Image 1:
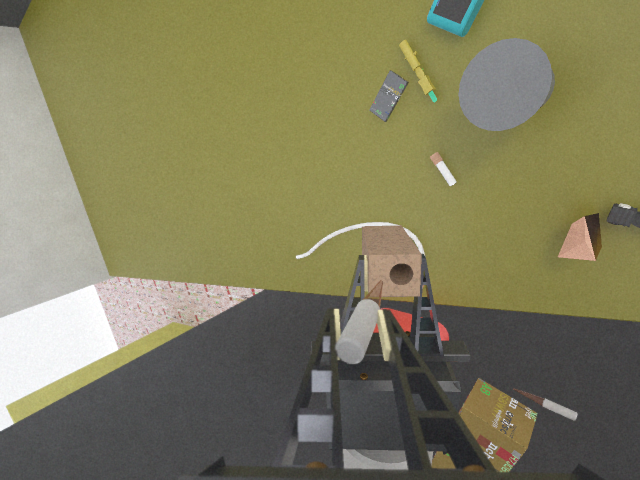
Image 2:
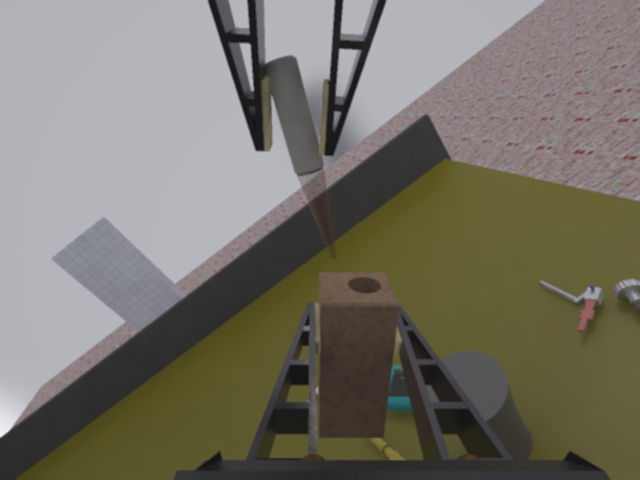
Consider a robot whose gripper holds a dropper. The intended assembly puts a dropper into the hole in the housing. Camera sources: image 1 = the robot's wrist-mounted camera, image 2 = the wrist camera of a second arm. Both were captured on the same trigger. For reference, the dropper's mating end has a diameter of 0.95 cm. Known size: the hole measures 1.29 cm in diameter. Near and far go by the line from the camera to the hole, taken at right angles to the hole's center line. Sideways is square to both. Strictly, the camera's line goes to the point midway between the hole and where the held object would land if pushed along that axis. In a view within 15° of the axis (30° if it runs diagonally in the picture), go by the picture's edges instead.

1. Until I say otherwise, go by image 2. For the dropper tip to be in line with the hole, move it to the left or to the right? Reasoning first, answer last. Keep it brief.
Leading end at (334, 257), hole at (364, 284)
Gap along the axis ≈ 11.5 mm
Pushed straight in, it lands at (333, 284)
Its miss has a component of 31.1 px to the left
Scale that way ≈ 2.56 px/mm
Offset = 31.1 / 2.56 = 12.1 mm
=> Right
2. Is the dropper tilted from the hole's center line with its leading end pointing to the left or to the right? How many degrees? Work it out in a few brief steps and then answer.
Leading end at (334, 257)
50 mm back along its center line: (296, 123)
If it were straight, that would be at (338, 118)
The difference has a component of 40.9 px to the left
At about 3.06 px/mm, that's 40.9 / 3.06 = 13.4 mm
Its rear end leans asin(13.4 / 50) = 16° that way, so its leading end points to the right
=> Right, 16°
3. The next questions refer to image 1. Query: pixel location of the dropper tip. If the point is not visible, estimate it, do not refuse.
(381, 281)
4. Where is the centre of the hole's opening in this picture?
(401, 274)
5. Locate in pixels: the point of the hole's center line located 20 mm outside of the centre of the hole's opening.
(407, 288)
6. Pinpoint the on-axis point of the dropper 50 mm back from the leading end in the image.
(360, 326)
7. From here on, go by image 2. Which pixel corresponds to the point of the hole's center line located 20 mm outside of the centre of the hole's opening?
(367, 237)
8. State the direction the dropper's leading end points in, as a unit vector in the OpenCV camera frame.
[0.27, 0.89, 0.38]
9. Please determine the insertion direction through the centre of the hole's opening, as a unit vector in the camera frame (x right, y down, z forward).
[0.00, 0.91, 0.41]
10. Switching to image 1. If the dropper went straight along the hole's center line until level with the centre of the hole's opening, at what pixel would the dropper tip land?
(379, 273)
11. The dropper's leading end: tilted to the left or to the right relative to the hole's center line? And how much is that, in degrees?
Right, 14°
